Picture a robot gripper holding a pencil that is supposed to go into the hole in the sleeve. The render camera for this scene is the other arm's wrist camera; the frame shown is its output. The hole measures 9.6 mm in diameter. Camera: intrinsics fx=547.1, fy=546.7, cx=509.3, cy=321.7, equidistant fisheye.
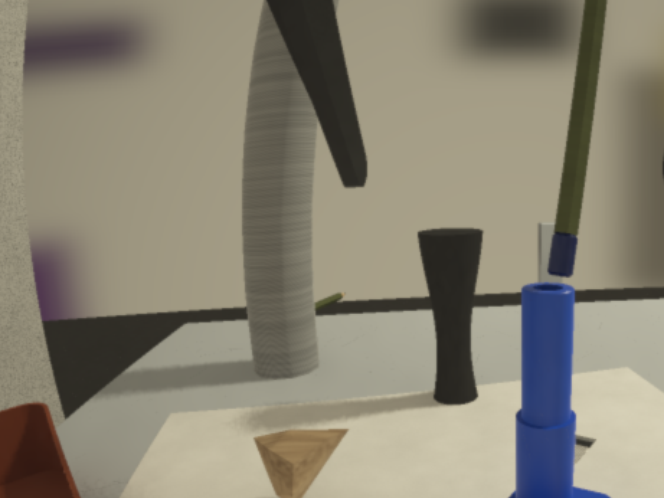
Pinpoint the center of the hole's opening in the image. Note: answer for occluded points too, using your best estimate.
(548, 287)
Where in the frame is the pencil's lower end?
(559, 276)
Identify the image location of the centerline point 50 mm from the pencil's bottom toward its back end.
(580, 127)
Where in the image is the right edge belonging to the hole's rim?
(563, 287)
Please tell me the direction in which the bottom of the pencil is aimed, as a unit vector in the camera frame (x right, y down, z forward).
[-0.14, 0.99, 0.07]
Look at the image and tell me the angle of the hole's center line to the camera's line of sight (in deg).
78 degrees
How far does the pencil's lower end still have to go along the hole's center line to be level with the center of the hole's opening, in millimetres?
3.3 mm
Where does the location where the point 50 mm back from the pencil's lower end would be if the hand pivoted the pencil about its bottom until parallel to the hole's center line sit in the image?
(560, 119)
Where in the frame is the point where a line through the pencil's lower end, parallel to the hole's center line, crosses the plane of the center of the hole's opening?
(559, 286)
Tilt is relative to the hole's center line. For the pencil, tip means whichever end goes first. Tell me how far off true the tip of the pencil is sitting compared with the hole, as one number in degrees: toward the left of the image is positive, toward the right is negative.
8°
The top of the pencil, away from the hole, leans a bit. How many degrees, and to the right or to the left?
8° to the right
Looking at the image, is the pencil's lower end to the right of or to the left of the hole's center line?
right
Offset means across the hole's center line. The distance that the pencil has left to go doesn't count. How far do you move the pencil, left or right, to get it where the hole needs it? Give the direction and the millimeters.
3.6 mm left
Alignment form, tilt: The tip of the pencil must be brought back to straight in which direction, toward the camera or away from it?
The tip must be brought back 12° away from the camera.
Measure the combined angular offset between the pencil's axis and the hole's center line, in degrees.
14 degrees
